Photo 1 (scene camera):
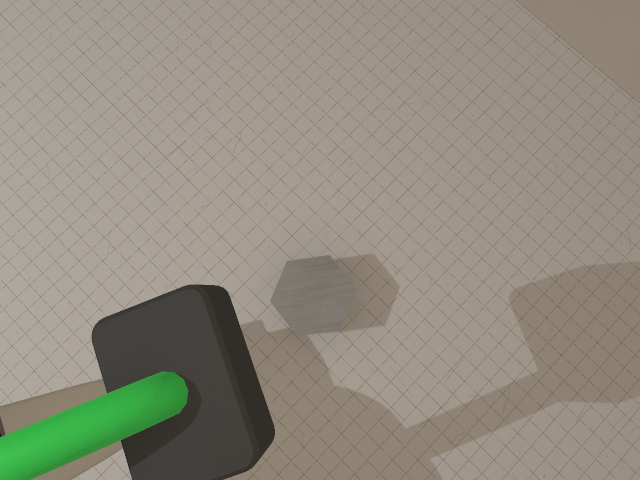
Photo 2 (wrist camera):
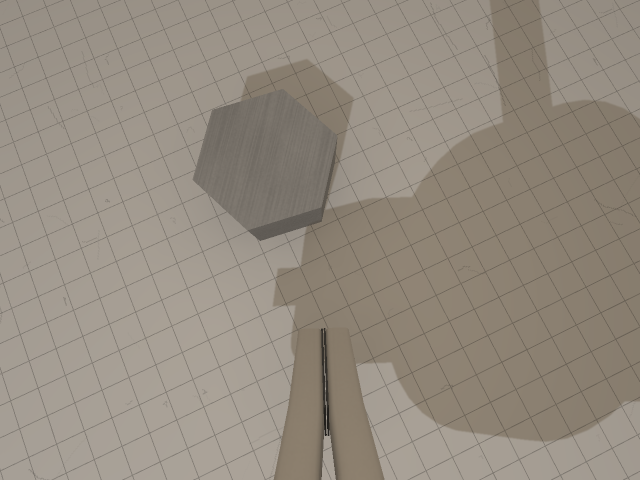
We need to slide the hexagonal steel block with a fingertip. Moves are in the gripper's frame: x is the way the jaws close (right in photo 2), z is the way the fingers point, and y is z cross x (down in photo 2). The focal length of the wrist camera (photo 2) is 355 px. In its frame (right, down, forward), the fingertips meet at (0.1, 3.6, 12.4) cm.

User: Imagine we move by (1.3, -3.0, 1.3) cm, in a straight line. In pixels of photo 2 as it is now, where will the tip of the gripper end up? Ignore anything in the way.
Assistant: (359, 251)

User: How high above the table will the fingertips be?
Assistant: 3.0 cm

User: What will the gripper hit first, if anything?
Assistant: Nothing

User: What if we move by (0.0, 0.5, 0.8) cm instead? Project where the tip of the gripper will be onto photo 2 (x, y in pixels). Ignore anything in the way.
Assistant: (323, 334)

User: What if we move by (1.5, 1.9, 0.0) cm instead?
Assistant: (364, 374)

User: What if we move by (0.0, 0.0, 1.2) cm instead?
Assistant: (323, 316)
